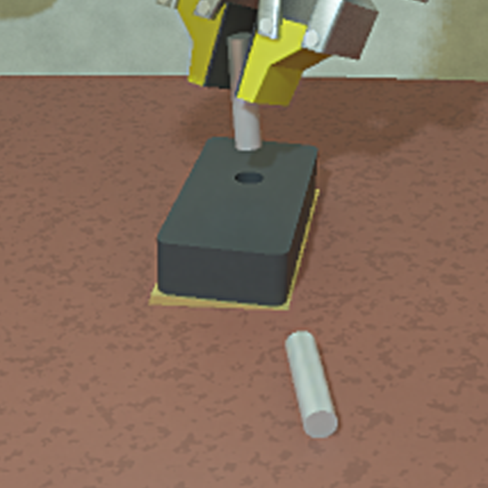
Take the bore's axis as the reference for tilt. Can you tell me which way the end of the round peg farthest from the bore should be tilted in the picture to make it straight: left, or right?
Right
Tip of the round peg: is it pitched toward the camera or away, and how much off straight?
Toward, 4.2°
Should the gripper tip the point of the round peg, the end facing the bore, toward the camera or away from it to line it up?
Away from it
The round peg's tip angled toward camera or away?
toward
